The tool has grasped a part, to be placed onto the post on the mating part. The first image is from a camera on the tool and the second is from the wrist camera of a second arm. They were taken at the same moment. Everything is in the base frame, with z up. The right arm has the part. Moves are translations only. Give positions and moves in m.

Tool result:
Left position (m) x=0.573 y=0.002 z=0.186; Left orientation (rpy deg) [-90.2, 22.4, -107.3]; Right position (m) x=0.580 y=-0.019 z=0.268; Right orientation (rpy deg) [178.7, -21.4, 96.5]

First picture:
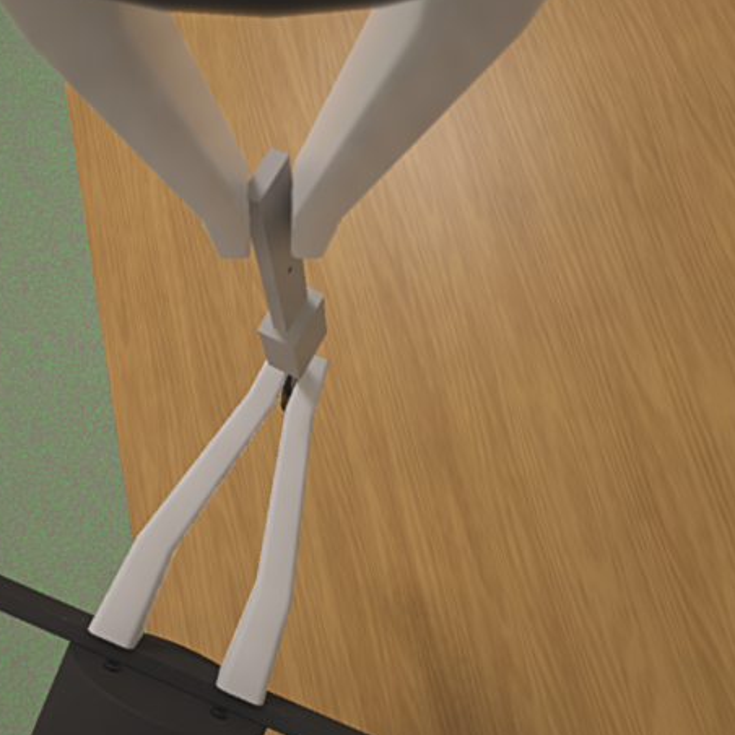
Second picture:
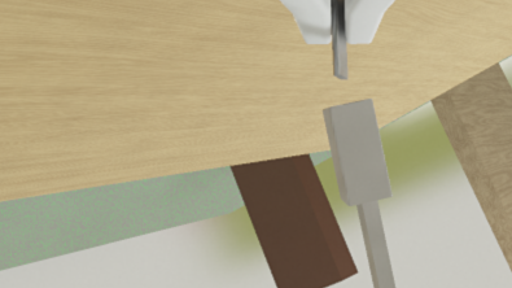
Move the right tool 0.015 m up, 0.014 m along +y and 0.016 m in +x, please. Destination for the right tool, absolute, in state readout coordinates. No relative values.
x=0.596 y=-0.005 z=0.283
